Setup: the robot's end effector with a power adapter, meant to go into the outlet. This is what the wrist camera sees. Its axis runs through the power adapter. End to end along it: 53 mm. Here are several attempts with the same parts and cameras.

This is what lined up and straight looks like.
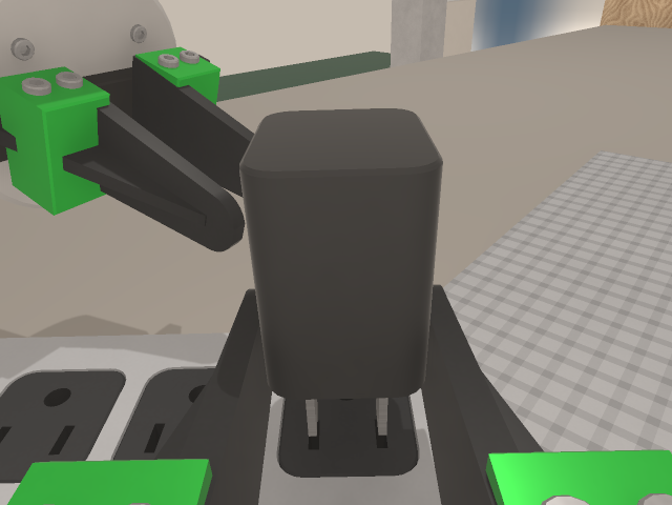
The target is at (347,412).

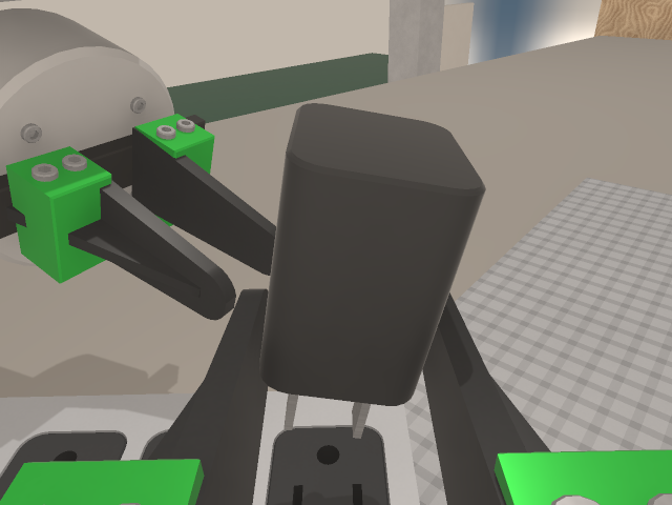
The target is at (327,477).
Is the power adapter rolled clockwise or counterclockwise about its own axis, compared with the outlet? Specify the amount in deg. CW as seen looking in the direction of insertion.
0°

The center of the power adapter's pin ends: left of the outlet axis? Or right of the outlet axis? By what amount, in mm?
0 mm
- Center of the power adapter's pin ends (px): (323,400)

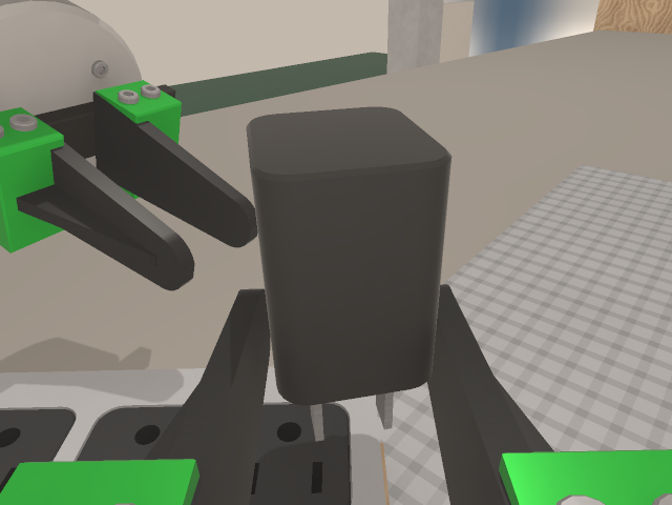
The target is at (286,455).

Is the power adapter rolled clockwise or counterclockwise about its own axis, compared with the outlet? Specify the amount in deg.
10° counterclockwise

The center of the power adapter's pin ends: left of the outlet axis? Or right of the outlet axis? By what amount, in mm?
12 mm right
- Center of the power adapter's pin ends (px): (345,402)

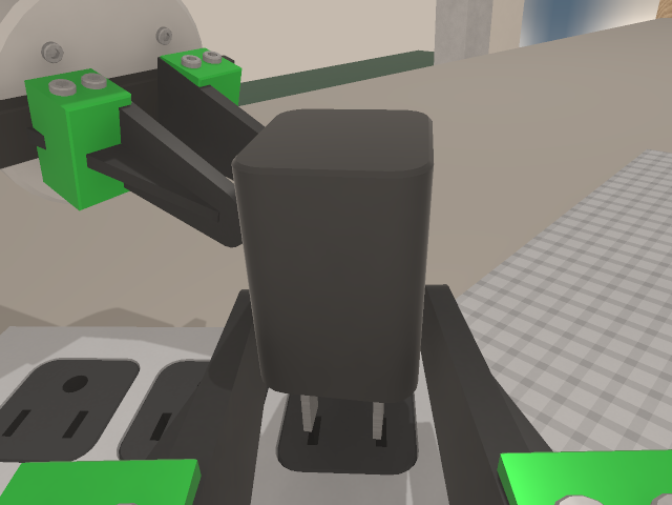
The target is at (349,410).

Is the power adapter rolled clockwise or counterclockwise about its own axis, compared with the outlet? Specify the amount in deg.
4° clockwise

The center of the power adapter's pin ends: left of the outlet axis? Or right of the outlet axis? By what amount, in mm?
0 mm
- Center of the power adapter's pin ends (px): (348,402)

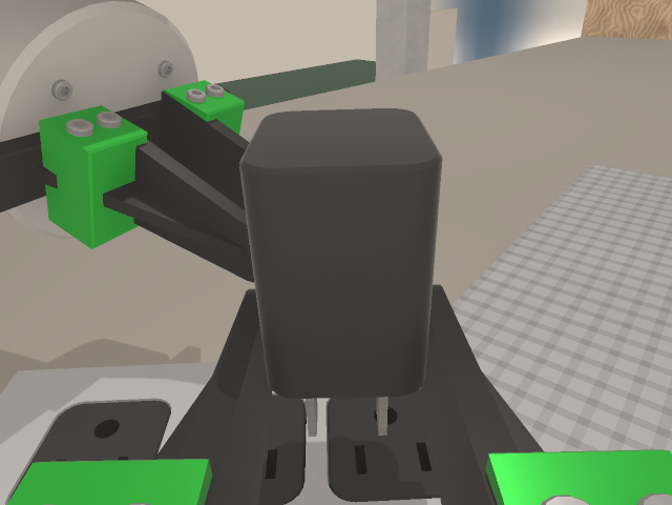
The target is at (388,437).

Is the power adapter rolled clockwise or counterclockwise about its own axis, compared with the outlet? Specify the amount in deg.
2° clockwise

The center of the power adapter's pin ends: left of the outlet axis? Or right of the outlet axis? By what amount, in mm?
9 mm left
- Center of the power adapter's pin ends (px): (346,403)

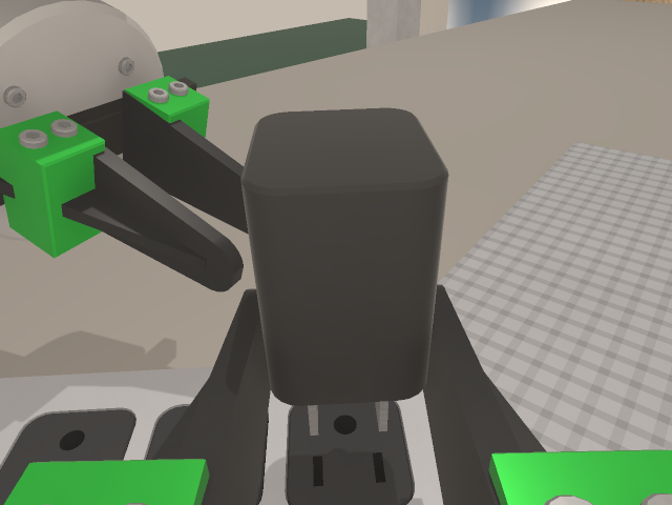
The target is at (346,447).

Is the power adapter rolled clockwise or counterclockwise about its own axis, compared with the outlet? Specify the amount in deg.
0°

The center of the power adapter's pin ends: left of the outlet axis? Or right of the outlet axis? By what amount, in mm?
0 mm
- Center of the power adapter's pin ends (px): (345,399)

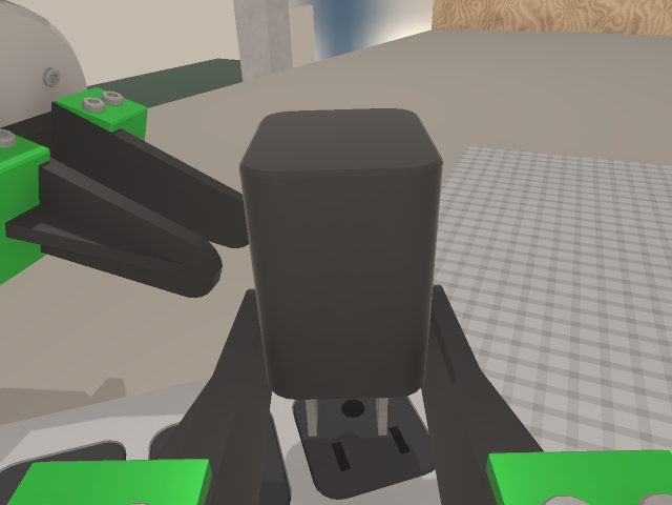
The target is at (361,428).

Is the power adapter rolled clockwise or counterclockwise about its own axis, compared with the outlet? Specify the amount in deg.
17° clockwise

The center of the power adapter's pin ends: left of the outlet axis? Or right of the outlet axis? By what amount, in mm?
3 mm left
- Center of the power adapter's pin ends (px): (346,402)

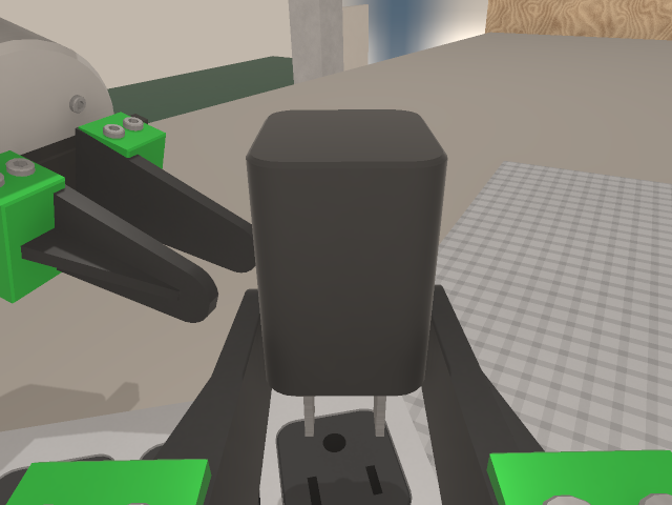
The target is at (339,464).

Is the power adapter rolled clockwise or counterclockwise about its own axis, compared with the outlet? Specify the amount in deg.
11° clockwise

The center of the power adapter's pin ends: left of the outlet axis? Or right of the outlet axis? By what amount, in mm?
1 mm right
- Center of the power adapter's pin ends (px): (343,404)
